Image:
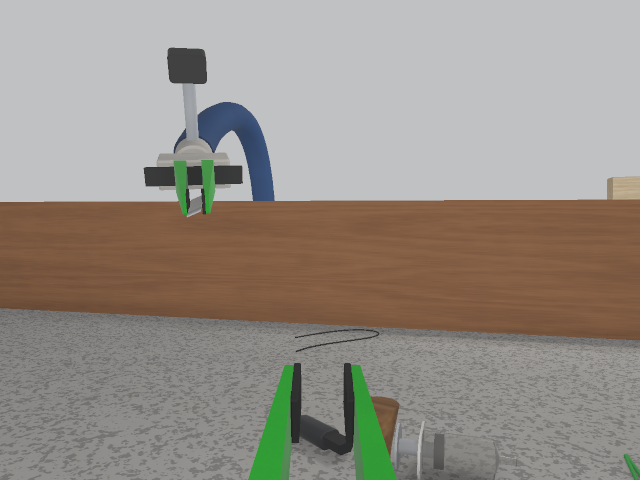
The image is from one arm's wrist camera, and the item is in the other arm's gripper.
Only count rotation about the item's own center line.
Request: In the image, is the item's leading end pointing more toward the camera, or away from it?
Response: Toward
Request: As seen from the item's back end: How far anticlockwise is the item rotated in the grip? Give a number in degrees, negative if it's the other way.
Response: -23
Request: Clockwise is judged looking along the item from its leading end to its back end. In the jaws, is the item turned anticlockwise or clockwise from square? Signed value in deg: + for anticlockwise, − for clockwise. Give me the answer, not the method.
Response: +23
